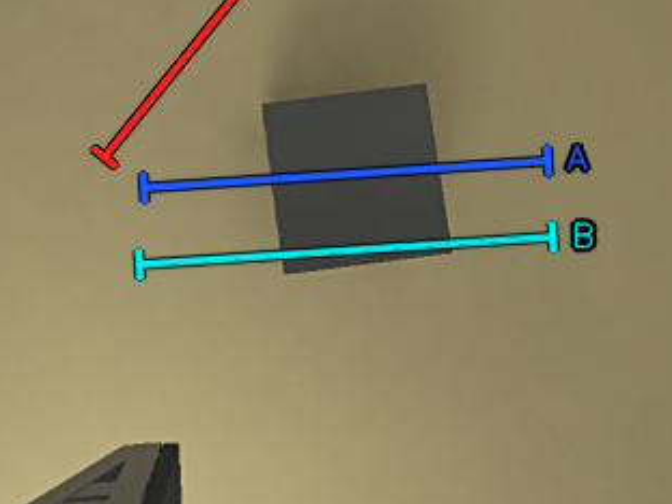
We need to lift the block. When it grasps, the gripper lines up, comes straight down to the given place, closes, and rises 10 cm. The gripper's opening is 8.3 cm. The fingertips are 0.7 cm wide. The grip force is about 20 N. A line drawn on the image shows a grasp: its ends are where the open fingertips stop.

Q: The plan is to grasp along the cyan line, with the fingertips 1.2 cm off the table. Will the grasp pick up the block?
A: Yes
